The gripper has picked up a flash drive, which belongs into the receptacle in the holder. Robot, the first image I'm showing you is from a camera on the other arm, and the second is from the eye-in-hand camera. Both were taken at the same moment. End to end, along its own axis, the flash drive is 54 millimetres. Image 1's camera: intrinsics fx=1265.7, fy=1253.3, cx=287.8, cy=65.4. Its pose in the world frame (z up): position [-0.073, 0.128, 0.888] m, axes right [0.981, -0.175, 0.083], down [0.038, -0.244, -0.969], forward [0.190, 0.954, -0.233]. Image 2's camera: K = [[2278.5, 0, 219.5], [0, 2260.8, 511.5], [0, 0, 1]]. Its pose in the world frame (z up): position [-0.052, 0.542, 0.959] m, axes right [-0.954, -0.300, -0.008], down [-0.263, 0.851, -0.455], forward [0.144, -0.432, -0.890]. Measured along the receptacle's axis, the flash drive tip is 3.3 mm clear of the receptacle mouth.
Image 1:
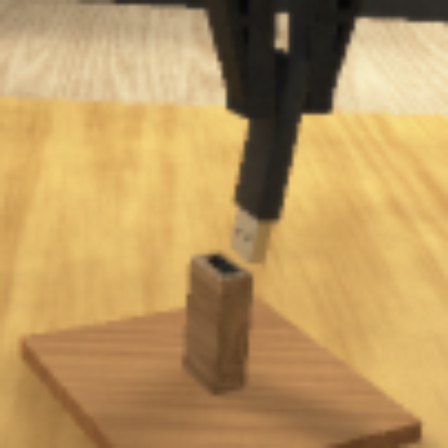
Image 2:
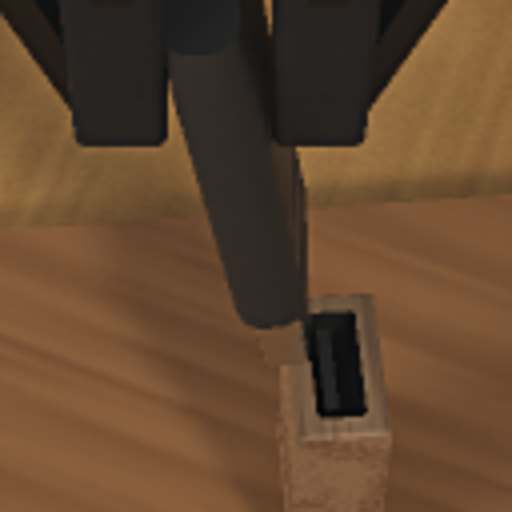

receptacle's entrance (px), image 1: (221, 264)
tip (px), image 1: (246, 256)
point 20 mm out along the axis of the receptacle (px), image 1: (227, 191)
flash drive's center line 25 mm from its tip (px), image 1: (265, 163)
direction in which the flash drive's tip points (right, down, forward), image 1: [-0.20, 0.97, 0.14]
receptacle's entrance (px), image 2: (336, 364)
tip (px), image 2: (287, 314)
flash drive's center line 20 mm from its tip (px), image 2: (259, 206)
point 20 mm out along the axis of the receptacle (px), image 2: (344, 254)
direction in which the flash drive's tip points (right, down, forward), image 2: [0.16, 0.43, 0.89]
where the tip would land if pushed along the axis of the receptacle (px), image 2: (287, 331)
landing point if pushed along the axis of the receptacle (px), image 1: (245, 268)

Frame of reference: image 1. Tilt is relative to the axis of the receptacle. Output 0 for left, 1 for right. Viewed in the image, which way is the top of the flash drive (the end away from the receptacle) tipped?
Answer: 1

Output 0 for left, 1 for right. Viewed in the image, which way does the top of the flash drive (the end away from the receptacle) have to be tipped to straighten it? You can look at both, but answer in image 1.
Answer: 0

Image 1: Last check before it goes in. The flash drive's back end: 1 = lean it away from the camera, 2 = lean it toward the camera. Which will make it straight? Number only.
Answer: 2

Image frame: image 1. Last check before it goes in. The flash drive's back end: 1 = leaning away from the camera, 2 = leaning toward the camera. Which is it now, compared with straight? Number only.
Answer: 1

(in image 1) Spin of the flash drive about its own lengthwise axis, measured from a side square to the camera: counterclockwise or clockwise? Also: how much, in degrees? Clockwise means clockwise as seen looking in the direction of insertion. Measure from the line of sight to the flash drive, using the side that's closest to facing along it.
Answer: Unclear from this view: probably between 9° clockwise and 35° counterclockwise. A closer look or another angle would help.

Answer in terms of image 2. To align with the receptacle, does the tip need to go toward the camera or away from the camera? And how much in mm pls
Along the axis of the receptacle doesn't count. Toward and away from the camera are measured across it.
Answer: 3.6 mm toward

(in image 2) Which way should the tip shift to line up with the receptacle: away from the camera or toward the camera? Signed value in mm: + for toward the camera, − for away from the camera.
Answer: 3.6

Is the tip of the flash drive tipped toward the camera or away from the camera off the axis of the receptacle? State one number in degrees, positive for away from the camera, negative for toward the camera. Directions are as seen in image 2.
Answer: 2

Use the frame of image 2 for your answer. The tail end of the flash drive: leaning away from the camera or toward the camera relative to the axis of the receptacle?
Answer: toward
